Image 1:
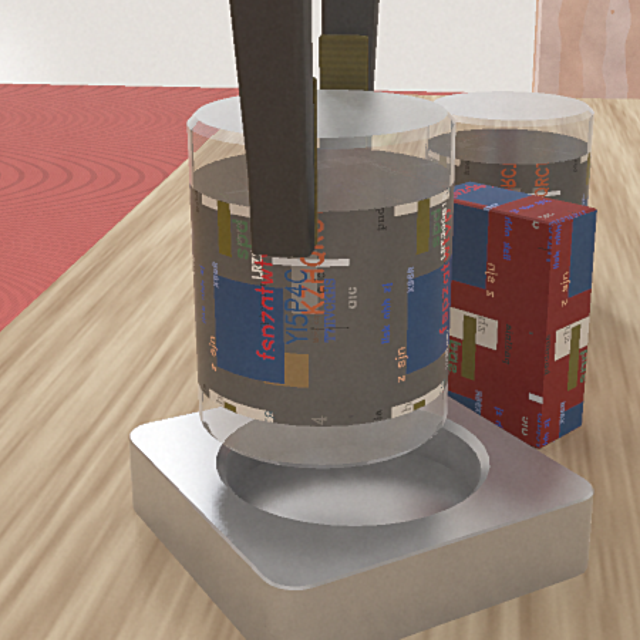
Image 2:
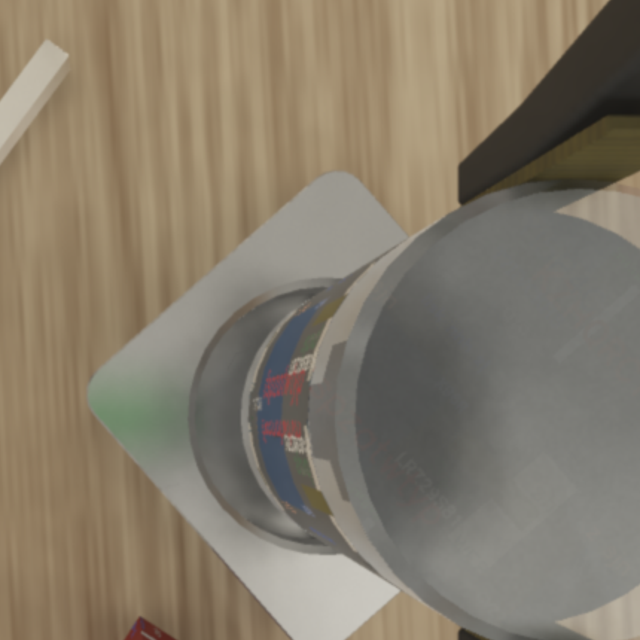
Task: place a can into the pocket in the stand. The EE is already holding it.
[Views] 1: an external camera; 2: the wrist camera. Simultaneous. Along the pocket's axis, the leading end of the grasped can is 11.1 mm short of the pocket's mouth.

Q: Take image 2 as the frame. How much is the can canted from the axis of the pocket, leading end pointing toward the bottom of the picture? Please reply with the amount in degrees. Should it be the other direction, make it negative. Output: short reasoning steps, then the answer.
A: Leading end at [372, 416]
50 mm back along its center line: [475, 416]
If it were straight, that would be at [475, 416]
The difference has a component of 0.0 px toward the top of the picture
At about 5.95 px/mm, that's 0.0 / 5.95 = 0.0 mm
Its tail end leans asin(0.0 / 50) = 0° that way
So: 0

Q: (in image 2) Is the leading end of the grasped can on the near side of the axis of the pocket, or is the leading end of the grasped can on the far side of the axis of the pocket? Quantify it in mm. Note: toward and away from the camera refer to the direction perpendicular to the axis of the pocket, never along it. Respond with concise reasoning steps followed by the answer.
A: Image 2: leading end at [372, 416], pocket at [326, 416]
Image 1: leading end at [323, 415], pocket at [352, 456]
Let g be the gap along the axis, d the offset away from image 2's camera, and s the offset downward in image 2
s ≈ 0.1 mm
In image 2 it looks 10.4 mm out along the axis: 0.27 g + 0.96 d = 10.4
In image 1 it looks 10.6 mm out along the axis: 0.89 g + 0.08 d + 0.44 s = 10.6
Solving: g = 11.2 mm, d = 7.7 mm
So: far side, 7.7 mm

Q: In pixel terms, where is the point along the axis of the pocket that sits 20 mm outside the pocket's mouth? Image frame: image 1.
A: [352, 385]

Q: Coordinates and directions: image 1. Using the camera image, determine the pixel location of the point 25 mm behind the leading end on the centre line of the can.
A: [322, 323]

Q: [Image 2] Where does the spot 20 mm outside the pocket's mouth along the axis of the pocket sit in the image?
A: [352, 416]

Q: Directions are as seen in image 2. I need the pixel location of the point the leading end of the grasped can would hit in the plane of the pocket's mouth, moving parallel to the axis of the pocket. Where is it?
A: [356, 416]

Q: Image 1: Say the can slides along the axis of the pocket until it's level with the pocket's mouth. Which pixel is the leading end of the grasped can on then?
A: [323, 454]

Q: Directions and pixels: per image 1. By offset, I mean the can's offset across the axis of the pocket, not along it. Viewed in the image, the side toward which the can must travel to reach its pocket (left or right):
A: Right

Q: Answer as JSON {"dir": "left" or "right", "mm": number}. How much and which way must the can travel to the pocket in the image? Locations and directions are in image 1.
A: {"dir": "right", "mm": 7.5}
